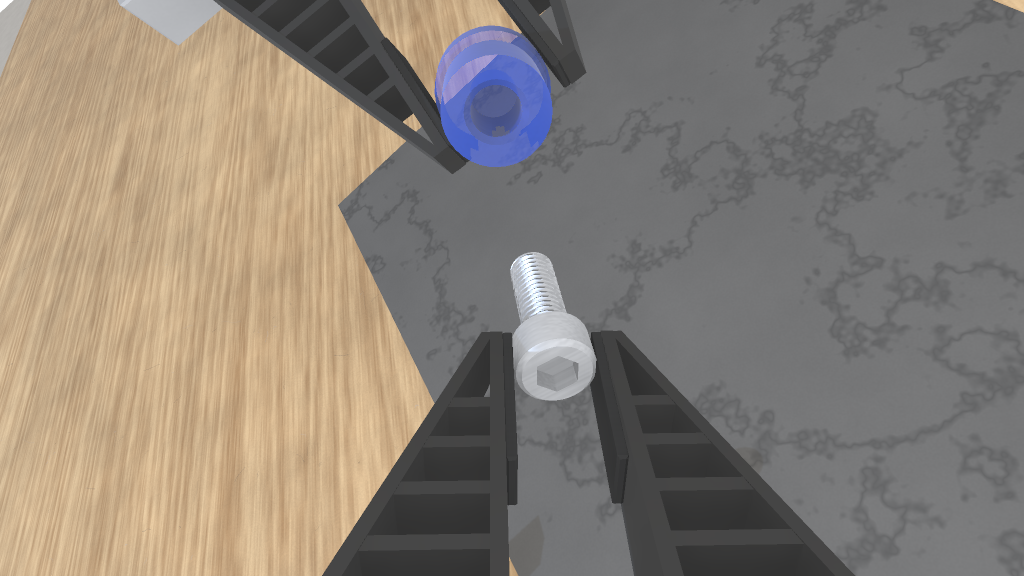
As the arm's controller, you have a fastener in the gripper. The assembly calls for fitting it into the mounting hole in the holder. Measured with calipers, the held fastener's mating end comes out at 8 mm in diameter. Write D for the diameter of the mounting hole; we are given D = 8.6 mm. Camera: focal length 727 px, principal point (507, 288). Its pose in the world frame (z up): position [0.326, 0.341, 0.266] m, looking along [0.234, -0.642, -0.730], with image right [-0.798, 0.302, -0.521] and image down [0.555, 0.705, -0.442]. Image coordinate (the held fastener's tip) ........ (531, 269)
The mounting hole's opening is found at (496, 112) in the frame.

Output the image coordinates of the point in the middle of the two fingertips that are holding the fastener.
(550, 353)

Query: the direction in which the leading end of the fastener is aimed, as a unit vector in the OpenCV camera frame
[-0.11, -0.58, 0.81]

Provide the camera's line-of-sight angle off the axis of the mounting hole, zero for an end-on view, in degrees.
13.5

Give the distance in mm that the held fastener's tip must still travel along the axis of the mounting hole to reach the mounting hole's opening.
Hard to tell when looking along the axis: probably 0 to 4 mm. A look from the side would settle it.

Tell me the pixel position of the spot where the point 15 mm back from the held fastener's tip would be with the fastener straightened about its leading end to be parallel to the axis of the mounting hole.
(538, 308)

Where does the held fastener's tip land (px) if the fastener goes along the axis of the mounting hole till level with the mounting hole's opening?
(530, 267)

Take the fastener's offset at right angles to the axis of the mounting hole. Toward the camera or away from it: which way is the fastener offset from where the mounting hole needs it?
Away

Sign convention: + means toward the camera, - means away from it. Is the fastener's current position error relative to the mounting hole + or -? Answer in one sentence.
The error is -.

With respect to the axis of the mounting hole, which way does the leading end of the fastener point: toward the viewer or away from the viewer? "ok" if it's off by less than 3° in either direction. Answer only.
toward

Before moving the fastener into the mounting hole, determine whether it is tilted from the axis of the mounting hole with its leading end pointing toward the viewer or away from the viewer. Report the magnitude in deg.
8.9° toward

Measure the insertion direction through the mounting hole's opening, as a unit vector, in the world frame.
[0.00, -0.91, -0.42]

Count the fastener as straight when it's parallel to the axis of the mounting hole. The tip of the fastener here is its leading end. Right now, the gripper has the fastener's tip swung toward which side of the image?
Left

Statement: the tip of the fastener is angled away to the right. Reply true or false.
false

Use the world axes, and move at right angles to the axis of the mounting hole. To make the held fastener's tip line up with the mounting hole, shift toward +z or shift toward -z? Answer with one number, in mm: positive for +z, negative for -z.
23.7

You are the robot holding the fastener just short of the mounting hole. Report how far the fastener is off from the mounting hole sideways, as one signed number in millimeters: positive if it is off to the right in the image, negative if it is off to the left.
+0.9 mm

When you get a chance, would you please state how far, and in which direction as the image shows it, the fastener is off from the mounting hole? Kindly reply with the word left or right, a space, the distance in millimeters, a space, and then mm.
right 0.9 mm

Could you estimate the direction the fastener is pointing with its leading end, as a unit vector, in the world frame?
[-0.04, -0.96, -0.28]

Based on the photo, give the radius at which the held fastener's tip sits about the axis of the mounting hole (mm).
28.8
